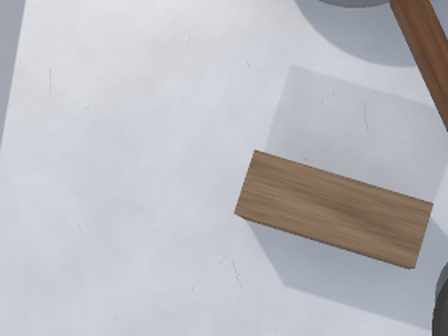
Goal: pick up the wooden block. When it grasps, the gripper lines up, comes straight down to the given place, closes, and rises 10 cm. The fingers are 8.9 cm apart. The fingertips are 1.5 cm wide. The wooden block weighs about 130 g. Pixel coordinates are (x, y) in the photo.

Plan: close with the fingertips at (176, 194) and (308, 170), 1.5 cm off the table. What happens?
A finger hits the wooden block on the way in.
